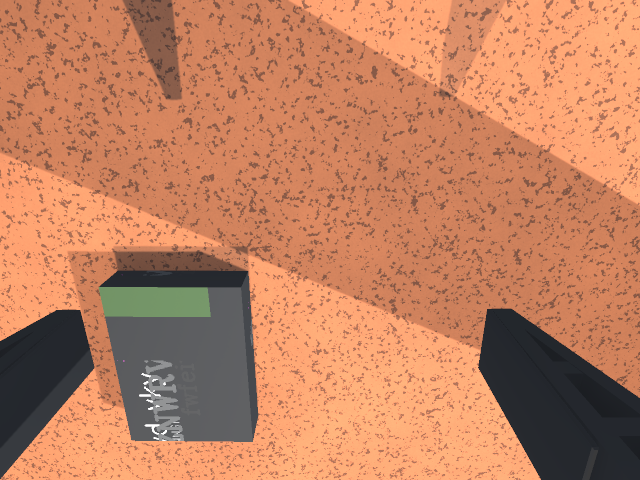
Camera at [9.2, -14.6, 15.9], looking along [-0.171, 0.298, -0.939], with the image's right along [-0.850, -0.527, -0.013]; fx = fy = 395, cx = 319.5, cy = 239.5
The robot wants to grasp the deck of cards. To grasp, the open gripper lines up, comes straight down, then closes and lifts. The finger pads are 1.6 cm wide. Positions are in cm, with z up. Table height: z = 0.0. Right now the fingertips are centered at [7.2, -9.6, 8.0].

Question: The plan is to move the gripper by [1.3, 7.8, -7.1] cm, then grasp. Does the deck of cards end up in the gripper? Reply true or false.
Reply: true
